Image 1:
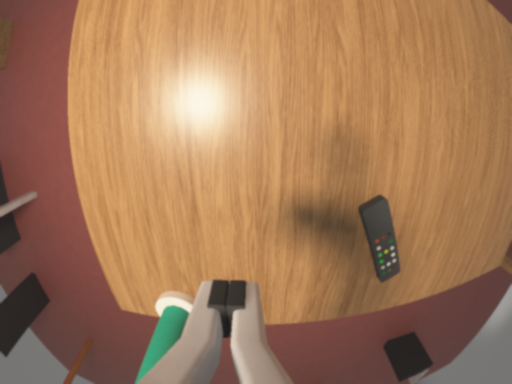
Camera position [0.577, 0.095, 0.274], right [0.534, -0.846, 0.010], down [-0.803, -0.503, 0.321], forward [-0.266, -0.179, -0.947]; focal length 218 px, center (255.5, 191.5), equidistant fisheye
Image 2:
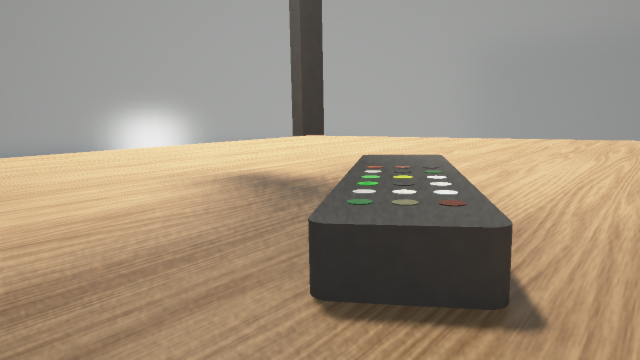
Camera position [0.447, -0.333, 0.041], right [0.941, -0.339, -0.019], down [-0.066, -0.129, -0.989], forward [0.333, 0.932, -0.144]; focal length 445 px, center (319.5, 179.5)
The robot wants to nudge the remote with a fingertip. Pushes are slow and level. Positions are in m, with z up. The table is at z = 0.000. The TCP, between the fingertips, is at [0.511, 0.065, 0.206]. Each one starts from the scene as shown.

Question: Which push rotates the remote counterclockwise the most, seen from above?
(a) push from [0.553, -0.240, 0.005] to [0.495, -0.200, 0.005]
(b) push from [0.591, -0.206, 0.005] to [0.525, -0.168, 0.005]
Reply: (b)

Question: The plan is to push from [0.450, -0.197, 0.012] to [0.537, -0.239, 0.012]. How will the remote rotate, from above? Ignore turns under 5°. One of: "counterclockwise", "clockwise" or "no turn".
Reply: counterclockwise

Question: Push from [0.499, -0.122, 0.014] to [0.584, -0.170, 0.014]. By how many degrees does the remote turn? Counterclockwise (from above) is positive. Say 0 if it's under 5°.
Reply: -43

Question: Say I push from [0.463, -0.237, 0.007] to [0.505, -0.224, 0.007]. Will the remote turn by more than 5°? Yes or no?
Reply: Yes

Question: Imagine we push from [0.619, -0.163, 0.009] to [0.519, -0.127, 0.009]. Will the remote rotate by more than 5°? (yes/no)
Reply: yes
